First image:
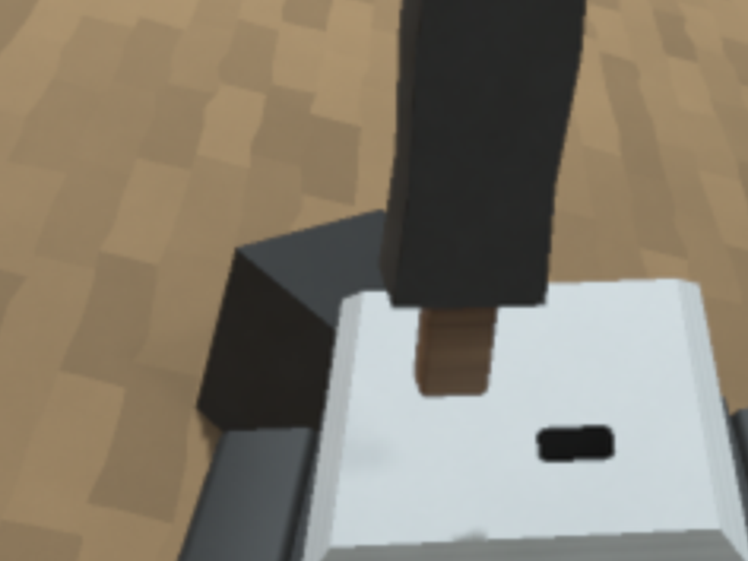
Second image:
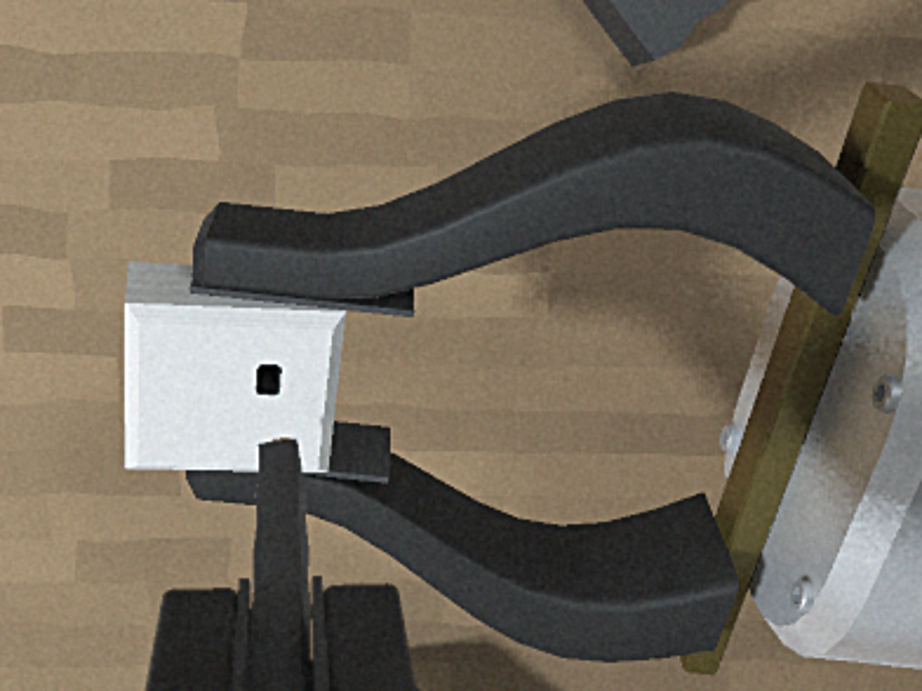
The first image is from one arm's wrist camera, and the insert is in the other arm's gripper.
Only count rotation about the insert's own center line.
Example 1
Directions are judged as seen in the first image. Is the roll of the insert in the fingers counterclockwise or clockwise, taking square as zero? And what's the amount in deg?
counterclockwise, 7.2°
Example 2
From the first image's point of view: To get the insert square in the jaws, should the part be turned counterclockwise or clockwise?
clockwise
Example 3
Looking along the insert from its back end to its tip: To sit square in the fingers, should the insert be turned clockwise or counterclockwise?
clockwise
